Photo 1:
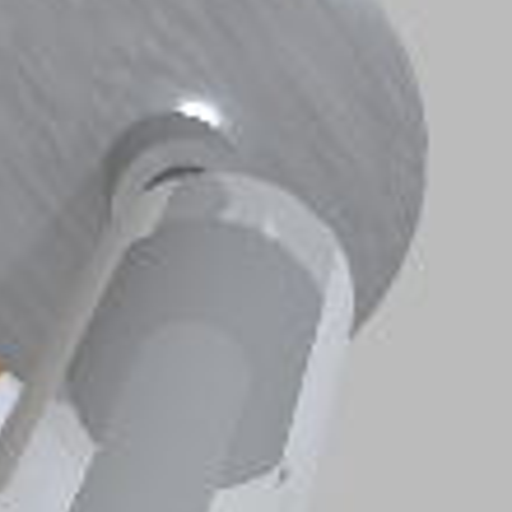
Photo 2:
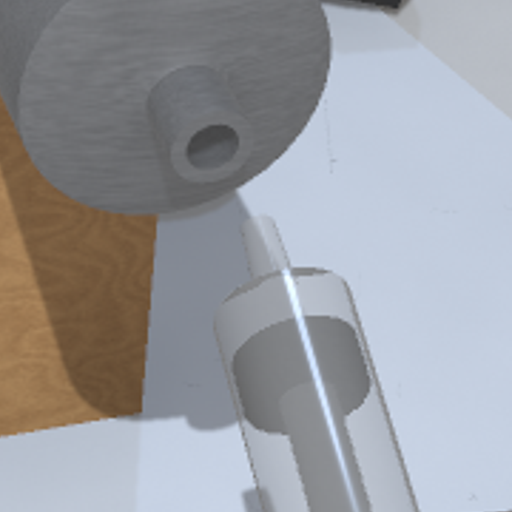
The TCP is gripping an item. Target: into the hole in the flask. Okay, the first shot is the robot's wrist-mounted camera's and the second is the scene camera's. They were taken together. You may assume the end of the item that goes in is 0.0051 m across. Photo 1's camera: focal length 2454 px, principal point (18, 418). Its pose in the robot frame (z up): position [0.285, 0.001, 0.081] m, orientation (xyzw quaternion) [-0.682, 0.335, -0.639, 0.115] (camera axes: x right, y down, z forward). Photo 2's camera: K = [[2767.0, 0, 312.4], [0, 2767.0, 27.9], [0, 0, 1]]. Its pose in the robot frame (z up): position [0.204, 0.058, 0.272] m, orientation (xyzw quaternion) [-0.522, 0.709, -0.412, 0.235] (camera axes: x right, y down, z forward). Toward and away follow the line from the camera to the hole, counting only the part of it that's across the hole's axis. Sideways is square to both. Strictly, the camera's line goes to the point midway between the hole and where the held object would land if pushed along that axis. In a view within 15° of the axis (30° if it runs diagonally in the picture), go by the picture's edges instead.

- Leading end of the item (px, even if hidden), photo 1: (245, 232)
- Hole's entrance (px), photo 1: (184, 210)
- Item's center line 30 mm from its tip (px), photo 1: (176, 415)
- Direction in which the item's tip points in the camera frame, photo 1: [0.21, -0.40, 0.89]
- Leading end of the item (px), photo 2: (257, 225)
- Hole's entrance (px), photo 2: (212, 147)
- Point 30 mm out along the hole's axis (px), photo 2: (295, 298)
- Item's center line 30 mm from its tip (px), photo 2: (320, 441)
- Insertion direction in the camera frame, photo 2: [-0.35, -0.55, 0.76]
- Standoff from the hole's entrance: 20.2 mm
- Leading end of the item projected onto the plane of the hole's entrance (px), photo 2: (203, 126)
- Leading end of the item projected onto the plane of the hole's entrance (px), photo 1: (209, 167)
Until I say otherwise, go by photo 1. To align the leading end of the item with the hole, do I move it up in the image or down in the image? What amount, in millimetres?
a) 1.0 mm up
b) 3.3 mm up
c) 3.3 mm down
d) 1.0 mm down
c
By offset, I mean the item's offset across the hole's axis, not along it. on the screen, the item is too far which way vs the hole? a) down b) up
b
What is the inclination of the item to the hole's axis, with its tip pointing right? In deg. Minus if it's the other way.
+14
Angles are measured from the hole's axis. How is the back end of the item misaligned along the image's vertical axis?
Tilted down
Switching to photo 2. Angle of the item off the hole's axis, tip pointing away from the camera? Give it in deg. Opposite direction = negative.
-12
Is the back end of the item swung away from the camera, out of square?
Yes
